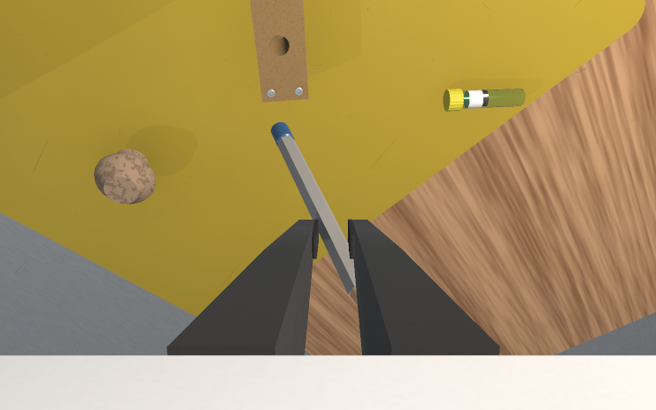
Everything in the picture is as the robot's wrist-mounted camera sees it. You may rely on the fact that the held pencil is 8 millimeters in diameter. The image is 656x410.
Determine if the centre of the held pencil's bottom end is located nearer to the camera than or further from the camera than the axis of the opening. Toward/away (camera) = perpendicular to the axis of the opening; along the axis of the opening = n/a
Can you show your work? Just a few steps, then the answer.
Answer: Leading end at (279, 128), opening at (279, 45)
Gap along the axis ≈ 72.9 mm
Pushed straight in, it lands at (274, 65)
Its miss has a component of 19.2 px further from the camera
Scale that way ≈ 1.82 px/mm
Offset = 19.2 / 1.82 = 10.5 mm
Answer: Further
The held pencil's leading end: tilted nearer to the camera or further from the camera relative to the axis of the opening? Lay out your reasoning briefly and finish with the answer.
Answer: Leading end at (279, 128)
50 mm back along its center line: (314, 200)
If it were straight, that would be at (283, 194)
The difference has a component of 10.8 px further from the camera
At about 2.17 px/mm, that's 10.8 / 2.17 = 5.0 mm
Its tail end leans asin(5.0 / 50) = 6° that way, so its leading end points nearer to the camera
Answer: Nearer
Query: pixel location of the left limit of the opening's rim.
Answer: (268, 46)
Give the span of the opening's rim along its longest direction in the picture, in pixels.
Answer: 21 px
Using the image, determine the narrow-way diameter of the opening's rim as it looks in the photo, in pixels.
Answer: 20 px
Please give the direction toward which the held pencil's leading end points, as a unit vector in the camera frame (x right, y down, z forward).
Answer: [-0.34, -0.68, 0.65]
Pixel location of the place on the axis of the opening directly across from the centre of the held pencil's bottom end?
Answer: (284, 106)
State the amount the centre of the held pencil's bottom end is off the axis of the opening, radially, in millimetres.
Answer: 11.0 mm
